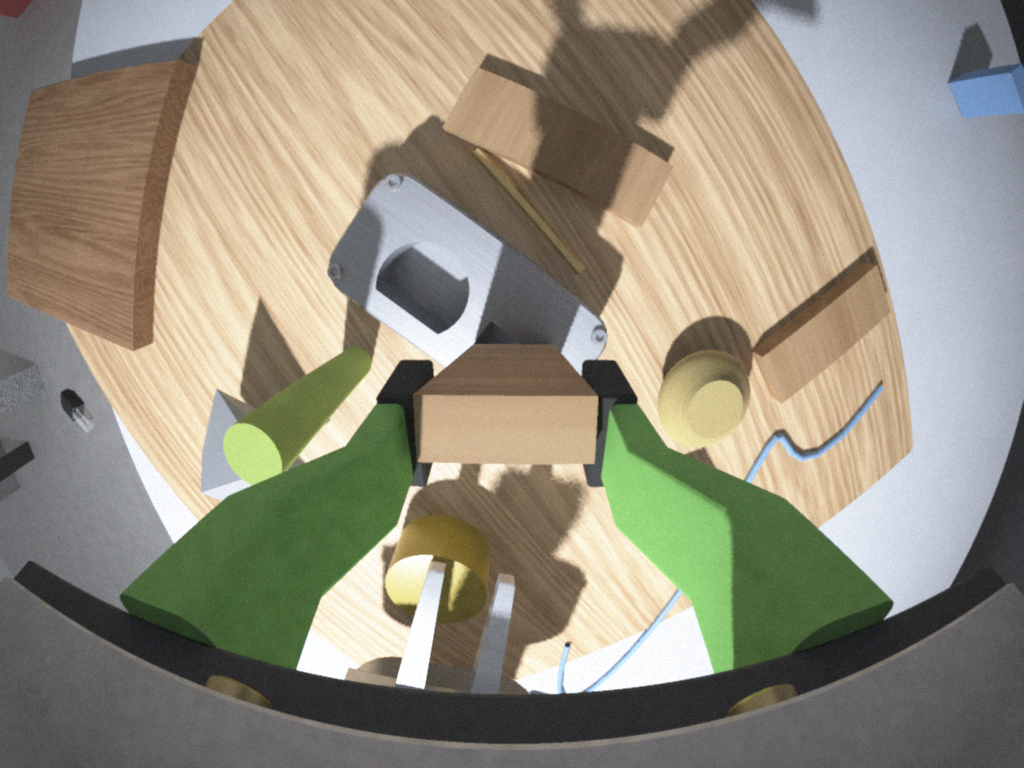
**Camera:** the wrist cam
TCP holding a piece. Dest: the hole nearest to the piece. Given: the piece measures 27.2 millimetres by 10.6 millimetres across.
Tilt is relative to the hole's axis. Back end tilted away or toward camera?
toward
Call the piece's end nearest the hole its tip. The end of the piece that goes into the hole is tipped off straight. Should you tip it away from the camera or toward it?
toward
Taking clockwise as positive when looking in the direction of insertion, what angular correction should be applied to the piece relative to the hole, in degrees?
38°
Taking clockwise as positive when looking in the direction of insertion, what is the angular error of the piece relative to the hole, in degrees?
-38°
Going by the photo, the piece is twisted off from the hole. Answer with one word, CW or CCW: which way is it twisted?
CCW
